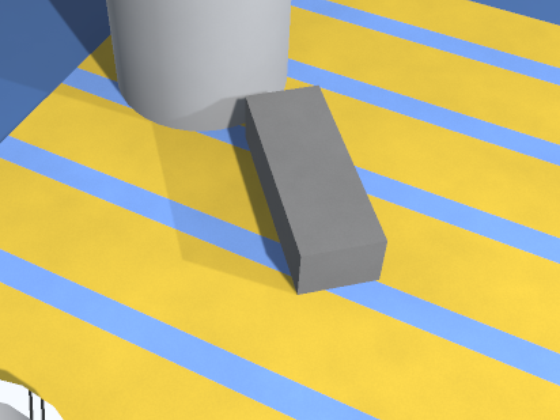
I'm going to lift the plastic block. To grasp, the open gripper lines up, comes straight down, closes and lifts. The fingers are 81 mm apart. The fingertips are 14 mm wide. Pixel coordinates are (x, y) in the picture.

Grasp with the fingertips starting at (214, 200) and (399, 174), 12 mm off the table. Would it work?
Yes.
